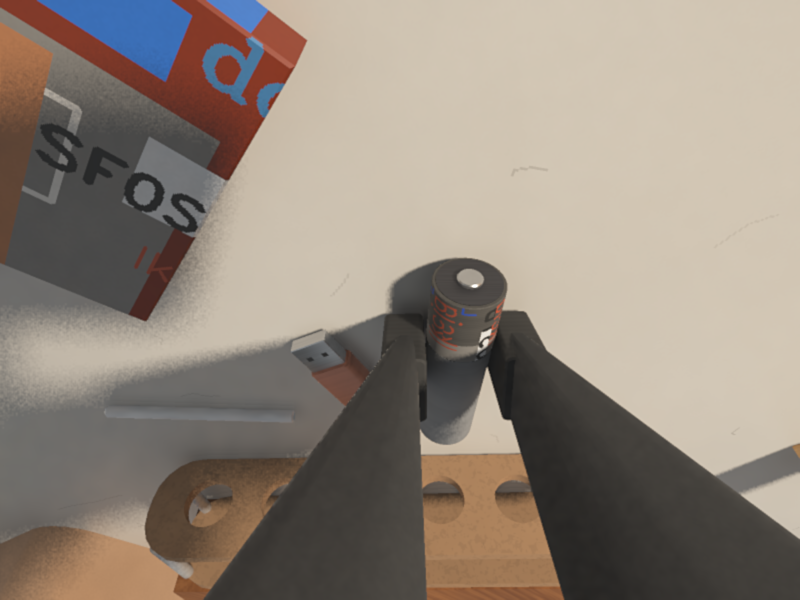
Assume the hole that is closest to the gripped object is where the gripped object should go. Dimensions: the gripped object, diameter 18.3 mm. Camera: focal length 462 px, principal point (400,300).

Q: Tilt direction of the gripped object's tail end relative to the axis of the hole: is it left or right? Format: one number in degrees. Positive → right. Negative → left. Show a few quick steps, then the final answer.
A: Leading end at (444,420)
50 mm back along its center line: (462,322)
If it were straight, that would be at (450,322)
The difference has a component of 12.0 px right
At about 3.81 px/mm, that's 12.0 / 3.81 = 3.1 mm
Its tail end leans asin(3.1 / 50) = 4° that way, so its leading end points left
So: +4

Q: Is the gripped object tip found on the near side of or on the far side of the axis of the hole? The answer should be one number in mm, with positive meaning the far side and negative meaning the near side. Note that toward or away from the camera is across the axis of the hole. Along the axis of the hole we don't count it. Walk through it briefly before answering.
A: Leading end at (444,420), hole at (440,498)
Gap along the axis ≈ 43.6 mm
Pushed straight in, it lands at (440,476)
Its miss has a component of 22.4 px to the far side
Scale that way ≈ 2.47 px/mm
Offset = 22.4 / 2.47 = 9.1 mm
So: +9.1

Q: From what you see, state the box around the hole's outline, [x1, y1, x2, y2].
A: [416, 475, 464, 523]

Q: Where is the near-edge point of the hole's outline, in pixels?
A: (438,523)

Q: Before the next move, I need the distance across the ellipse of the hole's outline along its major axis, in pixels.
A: 49 px

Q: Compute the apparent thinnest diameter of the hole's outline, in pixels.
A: 47 px

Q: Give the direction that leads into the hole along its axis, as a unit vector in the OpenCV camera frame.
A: [0.04, 0.71, 0.71]

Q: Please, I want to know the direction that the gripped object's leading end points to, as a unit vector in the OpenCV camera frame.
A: [-0.03, 0.70, 0.71]

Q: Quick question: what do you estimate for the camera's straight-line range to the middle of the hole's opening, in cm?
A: 19.9 cm

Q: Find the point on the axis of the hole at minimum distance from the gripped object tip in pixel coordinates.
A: (443,445)
